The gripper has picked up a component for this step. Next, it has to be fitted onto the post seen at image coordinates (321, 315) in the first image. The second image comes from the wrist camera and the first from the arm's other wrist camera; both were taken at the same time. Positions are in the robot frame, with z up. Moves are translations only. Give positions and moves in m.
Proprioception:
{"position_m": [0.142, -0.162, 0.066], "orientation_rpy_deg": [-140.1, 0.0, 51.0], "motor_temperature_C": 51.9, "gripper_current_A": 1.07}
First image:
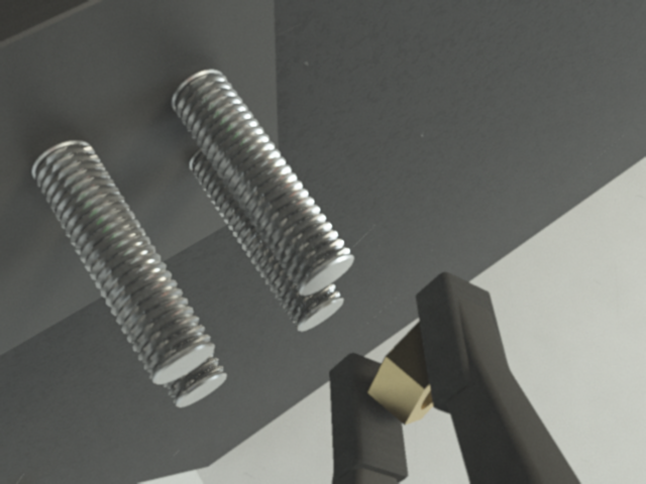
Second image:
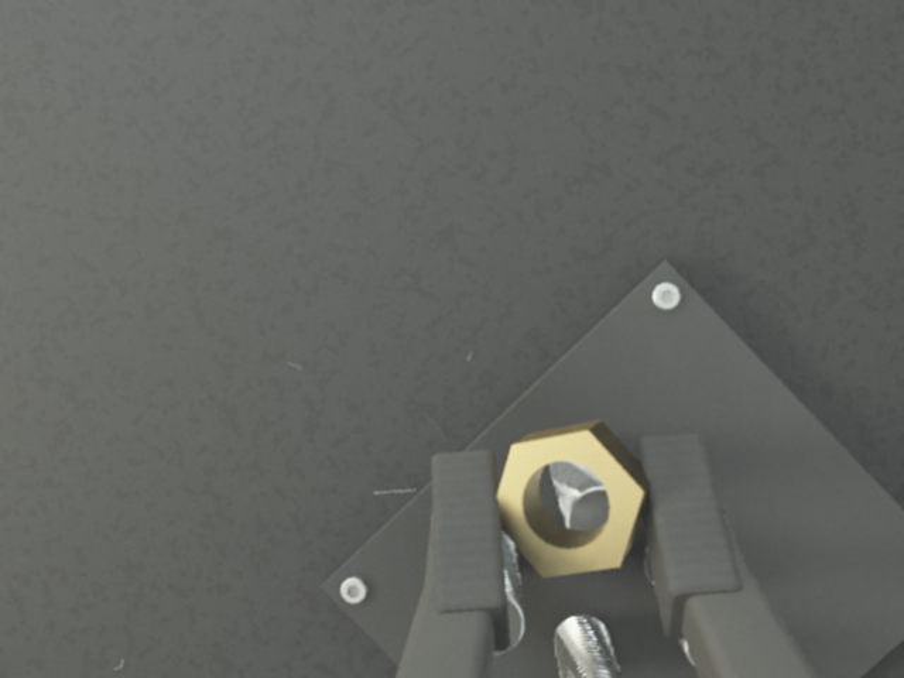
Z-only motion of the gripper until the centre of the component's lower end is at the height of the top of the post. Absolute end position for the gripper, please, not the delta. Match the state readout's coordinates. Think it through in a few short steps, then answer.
Now at [0.142, -0.162, 0.066]
Move by [0.000, 0.000, -0.016]
x: 0.142 + 0.000 = 0.142
y: -0.162 + 0.000 = -0.162
z: 0.066 - 0.016 = 0.050
Final answer: [0.142, -0.162, 0.050]
